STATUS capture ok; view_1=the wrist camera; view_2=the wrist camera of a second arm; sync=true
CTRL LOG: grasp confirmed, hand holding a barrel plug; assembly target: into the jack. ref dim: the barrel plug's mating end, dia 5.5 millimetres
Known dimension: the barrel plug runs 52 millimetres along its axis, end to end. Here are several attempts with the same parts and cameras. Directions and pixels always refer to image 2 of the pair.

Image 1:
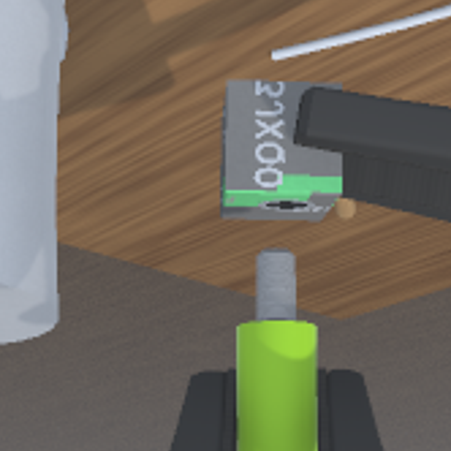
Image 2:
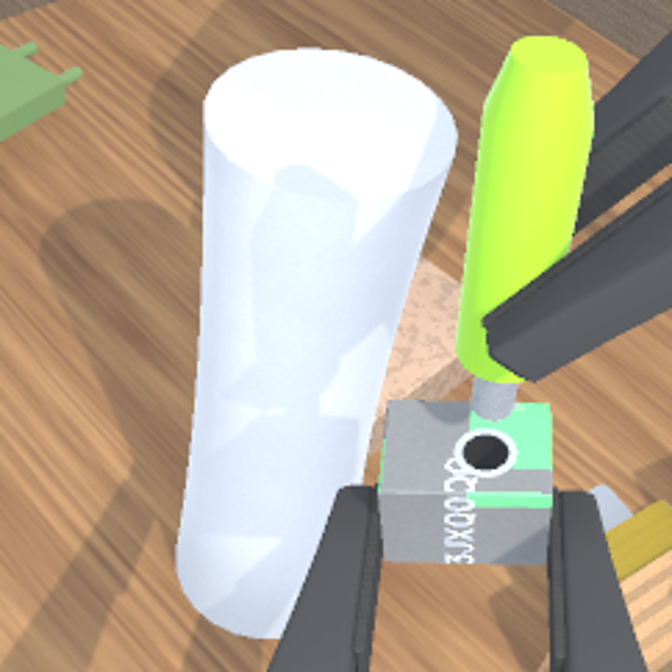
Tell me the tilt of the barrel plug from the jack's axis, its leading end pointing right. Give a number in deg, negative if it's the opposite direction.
-5

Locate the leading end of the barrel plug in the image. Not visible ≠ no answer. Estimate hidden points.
(491, 409)

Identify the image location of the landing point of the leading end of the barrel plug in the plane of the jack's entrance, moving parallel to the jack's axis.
(490, 443)

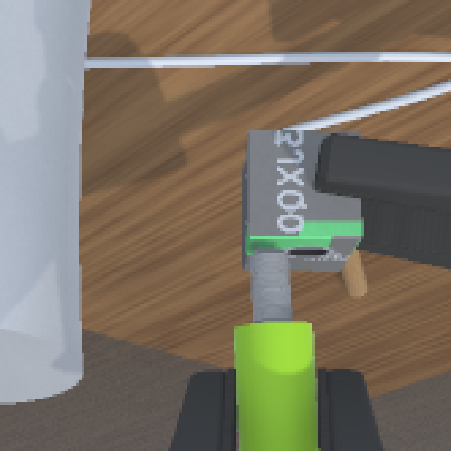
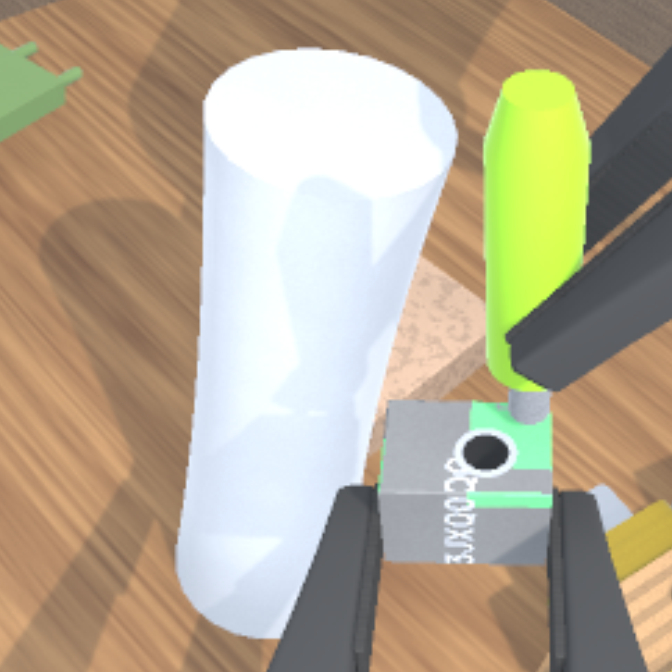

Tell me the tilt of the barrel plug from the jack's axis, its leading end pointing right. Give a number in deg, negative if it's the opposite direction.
1

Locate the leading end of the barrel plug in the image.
(529, 412)

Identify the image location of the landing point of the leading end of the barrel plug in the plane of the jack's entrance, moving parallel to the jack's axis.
(528, 418)

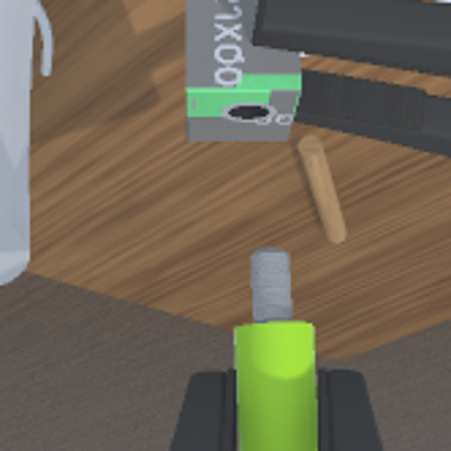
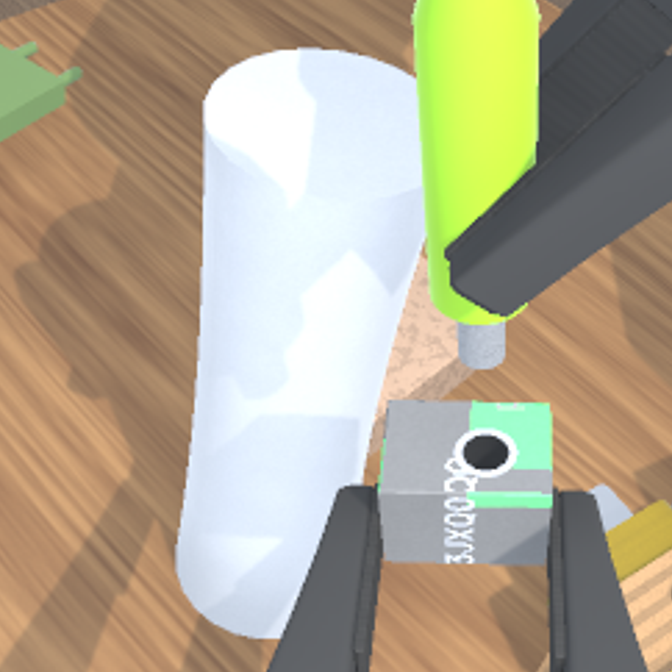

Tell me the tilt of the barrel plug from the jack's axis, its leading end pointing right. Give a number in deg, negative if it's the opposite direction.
1

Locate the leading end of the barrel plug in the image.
(481, 357)

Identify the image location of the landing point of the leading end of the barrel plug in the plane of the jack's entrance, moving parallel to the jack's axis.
(480, 468)

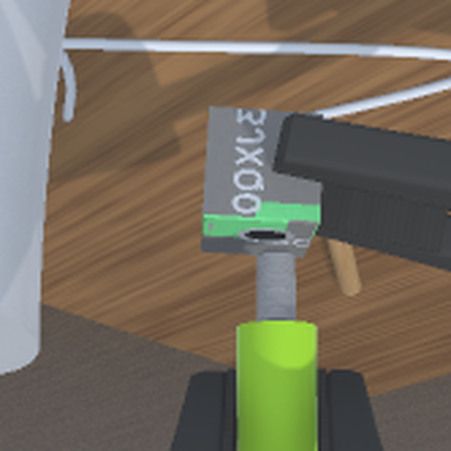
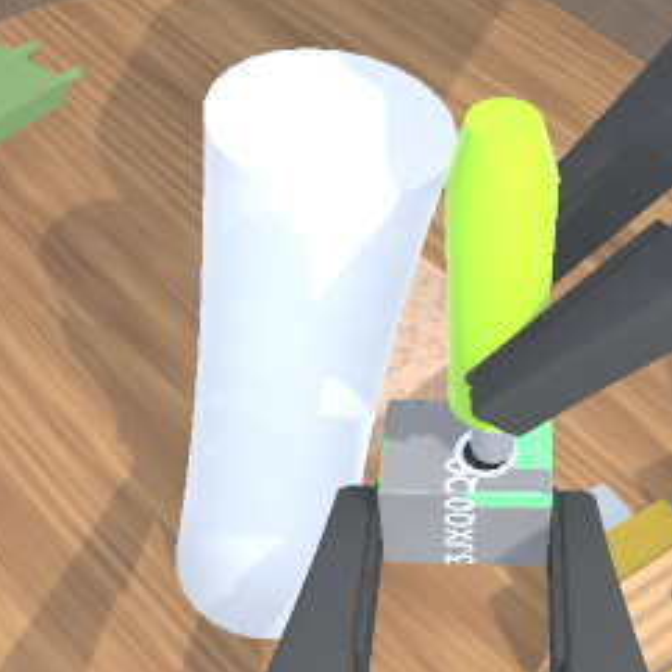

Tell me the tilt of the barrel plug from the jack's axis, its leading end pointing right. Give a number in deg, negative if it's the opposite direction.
0

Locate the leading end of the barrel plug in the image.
(492, 449)

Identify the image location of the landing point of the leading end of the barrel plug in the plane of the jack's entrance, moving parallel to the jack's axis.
(492, 461)

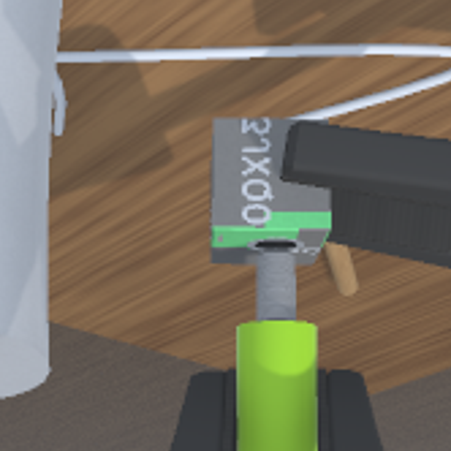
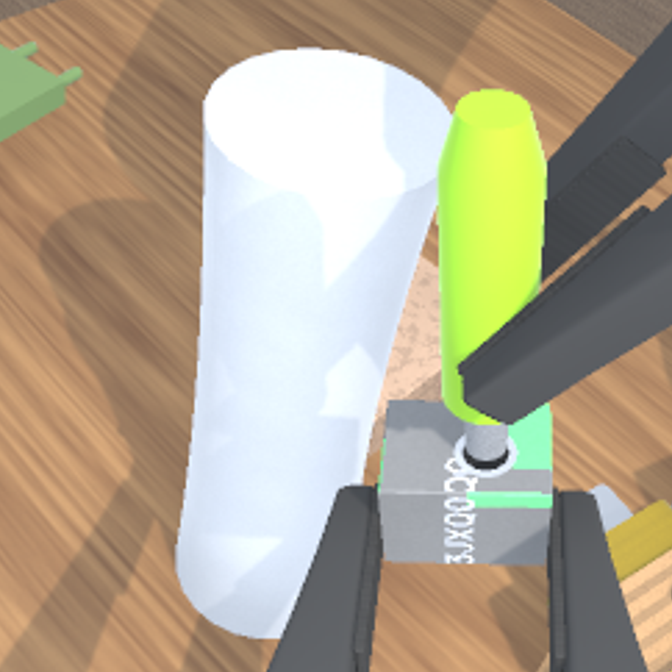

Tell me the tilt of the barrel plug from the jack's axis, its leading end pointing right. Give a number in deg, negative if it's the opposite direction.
0

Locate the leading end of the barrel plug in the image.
(485, 448)

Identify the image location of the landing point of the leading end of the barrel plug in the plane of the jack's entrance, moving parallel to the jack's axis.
(485, 452)
